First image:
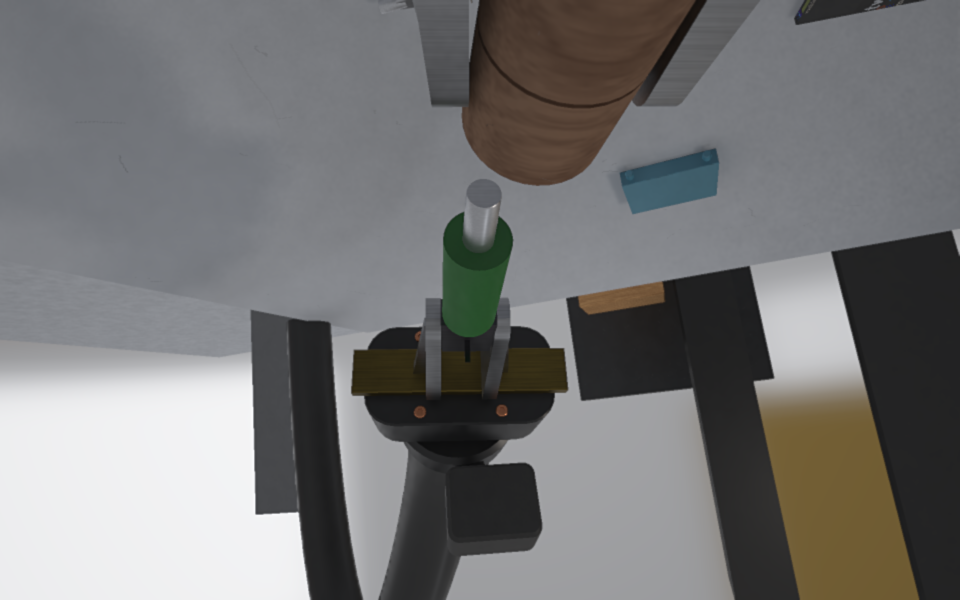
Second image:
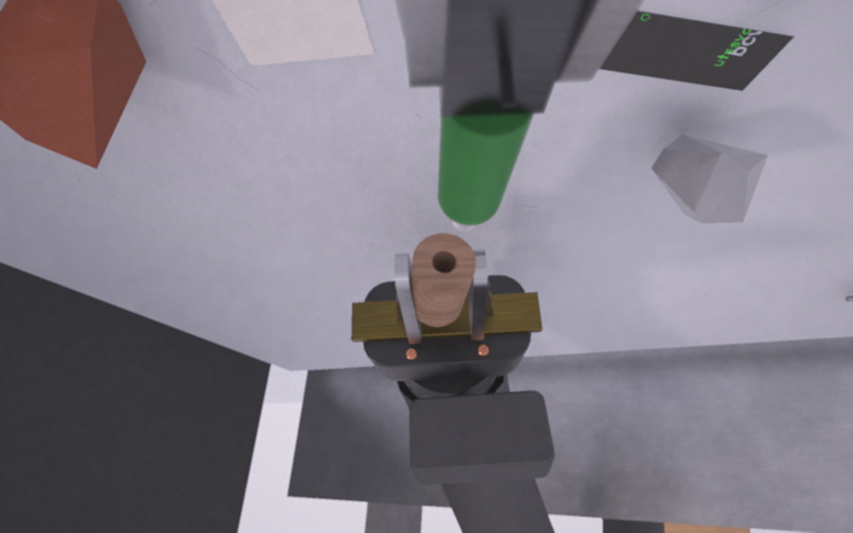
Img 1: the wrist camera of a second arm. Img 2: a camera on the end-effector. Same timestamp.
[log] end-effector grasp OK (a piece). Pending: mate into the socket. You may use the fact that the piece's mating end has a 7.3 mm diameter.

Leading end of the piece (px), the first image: x=484, y=193
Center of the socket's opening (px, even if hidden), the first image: x=532, y=121
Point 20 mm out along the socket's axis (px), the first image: x=509, y=183
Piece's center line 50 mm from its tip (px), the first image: x=471, y=295
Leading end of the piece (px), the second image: x=464, y=220
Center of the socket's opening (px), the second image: x=444, y=261
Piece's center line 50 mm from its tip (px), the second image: x=482, y=130
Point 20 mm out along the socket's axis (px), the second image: x=449, y=235
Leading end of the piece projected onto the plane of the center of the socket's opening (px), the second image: x=455, y=257
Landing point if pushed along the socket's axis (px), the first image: x=507, y=112

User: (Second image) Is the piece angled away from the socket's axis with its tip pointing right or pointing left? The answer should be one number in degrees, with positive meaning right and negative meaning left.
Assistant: 1

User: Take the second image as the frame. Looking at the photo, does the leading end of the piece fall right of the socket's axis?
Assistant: Yes

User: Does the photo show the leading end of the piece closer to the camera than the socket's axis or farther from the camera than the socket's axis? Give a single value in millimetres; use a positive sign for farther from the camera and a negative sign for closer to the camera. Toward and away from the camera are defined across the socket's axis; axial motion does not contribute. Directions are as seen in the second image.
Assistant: 2

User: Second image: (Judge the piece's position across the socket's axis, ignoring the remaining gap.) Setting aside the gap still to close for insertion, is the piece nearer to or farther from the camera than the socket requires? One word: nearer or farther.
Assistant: farther

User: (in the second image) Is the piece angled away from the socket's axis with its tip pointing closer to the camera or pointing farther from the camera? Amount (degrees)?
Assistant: Farther, 9 deg
